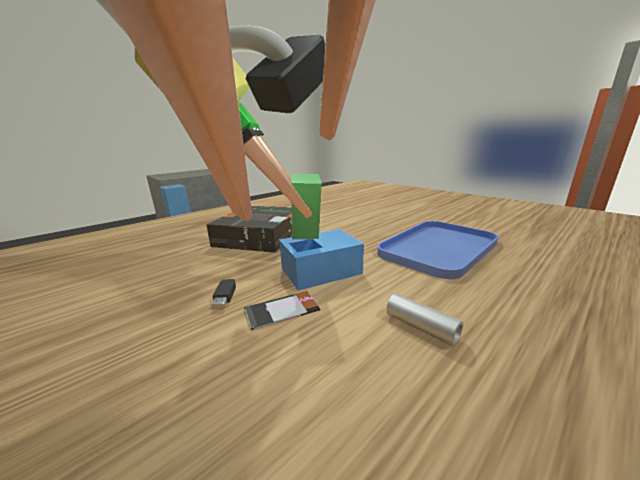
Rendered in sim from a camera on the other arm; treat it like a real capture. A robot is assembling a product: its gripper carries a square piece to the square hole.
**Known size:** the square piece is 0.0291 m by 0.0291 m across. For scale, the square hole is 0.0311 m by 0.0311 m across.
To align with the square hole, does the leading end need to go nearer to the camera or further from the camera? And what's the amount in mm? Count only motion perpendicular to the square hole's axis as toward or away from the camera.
Hard to tell from this view: somewhere between 8.0 mm nearer and 5.0 mm further. I'd look again from closer, or from another side.
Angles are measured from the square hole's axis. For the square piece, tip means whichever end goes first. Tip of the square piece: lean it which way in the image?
Right
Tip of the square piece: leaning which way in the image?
Left
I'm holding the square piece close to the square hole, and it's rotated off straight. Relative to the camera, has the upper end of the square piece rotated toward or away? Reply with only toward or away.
toward
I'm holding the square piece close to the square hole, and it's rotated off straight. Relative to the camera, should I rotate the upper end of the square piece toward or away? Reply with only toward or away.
away
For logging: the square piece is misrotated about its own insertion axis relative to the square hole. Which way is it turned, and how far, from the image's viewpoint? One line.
clockwise 18 degrees
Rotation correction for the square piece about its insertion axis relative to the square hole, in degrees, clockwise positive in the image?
-18
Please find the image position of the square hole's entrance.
(305, 245)
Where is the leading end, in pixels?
(304, 232)
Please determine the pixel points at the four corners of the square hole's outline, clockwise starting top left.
(288, 243), (312, 238), (323, 247), (297, 252)
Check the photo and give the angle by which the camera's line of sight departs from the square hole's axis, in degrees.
68 degrees
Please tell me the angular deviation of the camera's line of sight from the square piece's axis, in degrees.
61 degrees
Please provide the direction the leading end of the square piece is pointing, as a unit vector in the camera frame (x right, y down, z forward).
[-0.05, 0.86, 0.51]
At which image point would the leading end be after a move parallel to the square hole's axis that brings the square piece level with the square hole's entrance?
(305, 245)
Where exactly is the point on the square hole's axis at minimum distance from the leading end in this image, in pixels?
(304, 232)
